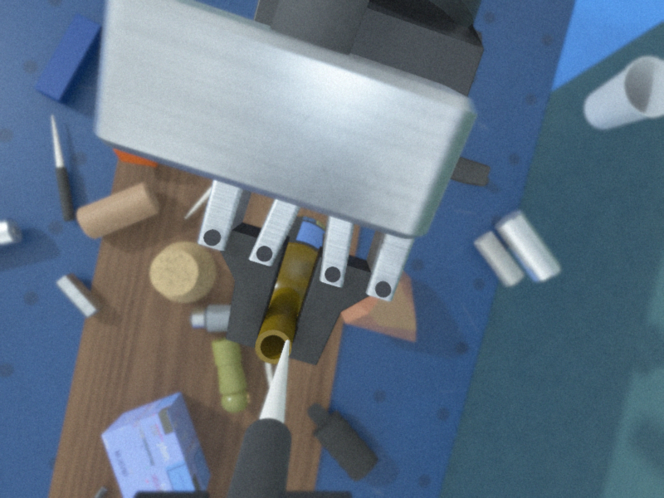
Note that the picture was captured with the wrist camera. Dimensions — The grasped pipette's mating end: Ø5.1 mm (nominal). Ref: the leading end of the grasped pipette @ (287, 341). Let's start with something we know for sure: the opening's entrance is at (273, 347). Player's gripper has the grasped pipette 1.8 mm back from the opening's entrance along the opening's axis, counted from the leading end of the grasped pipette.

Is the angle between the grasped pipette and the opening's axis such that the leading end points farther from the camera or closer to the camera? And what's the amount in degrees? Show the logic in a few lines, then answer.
Leading end at (287, 341)
50 mm back along its center line: (263, 462)
If it were straight, that would be at (263, 458)
The difference has a component of 4.1 px farther from the camera
At about 5.51 px/mm, that's 4.1 / 5.51 = 0.7 mm
Its rear end leans asin(0.7 / 50) = 1° that way, so its leading end points closer to the camera
Final answer: 1° closer
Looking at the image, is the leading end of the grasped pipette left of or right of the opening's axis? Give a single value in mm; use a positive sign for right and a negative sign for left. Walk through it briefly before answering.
Leading end at (287, 341), opening at (273, 347)
Gap along the axis ≈ 1.8 mm
Pushed straight in, it lands at (288, 339)
Its miss has a component of 12.5 px right
Scale that way ≈ 3.69 px/mm
Offset = 12.5 / 3.69 = 3.4 mm
Final answer: 3.4
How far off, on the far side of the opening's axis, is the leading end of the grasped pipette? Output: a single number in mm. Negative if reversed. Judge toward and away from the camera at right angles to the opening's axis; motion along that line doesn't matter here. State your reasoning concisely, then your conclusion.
Leading end at (287, 341), opening at (273, 347)
Gap along the axis ≈ 1.8 mm
Pushed straight in, it lands at (288, 339)
Its miss has a component of 11.1 px closer to the camera
Scale that way ≈ 3.48 px/mm
Offset = 11.1 / 3.48 = 3.2 mm
Final answer: -3.2
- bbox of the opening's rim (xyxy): [260, 334, 286, 359]
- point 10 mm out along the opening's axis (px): (268, 362)
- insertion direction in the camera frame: [-0.01, -0.19, 0.98]
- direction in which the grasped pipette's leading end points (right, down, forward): [-0.01, -0.20, 0.98]
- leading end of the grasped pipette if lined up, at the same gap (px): (272, 349)
